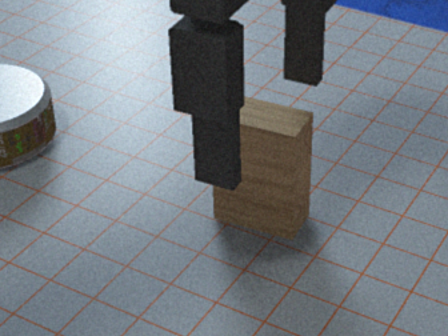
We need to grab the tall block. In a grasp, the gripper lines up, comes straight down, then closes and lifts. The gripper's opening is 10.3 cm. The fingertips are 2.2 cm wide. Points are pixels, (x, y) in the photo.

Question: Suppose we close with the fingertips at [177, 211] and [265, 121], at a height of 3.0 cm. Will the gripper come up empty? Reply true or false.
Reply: false
